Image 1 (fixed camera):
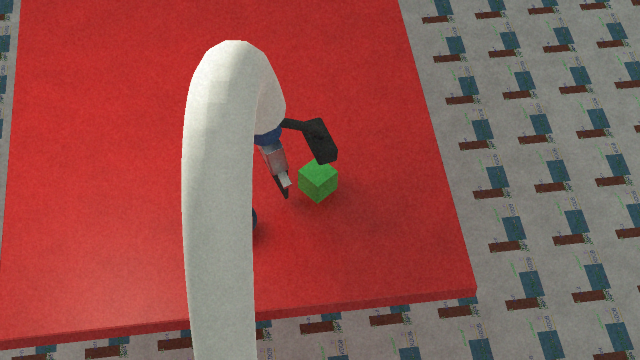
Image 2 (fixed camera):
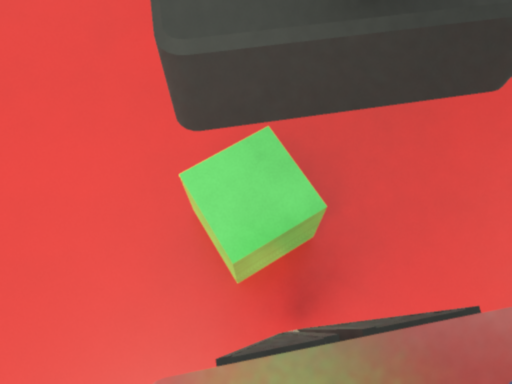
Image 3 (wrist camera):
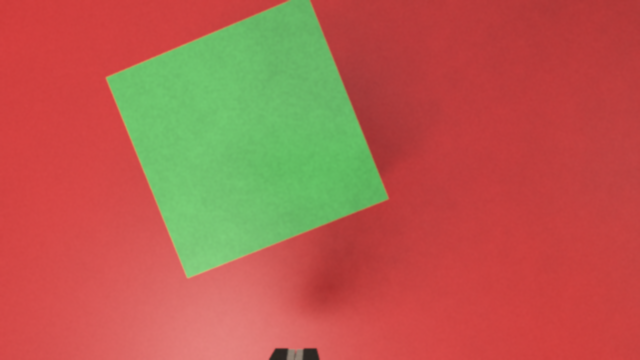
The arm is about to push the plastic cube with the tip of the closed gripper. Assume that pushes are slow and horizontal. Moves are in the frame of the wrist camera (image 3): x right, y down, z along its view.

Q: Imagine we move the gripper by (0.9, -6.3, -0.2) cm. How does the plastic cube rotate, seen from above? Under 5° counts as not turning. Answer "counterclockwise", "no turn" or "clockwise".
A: counterclockwise

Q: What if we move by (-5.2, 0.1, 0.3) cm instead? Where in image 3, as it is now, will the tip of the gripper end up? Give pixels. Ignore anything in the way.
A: (103, 355)

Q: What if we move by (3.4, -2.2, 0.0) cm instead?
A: (424, 272)

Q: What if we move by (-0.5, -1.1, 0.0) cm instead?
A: (276, 316)
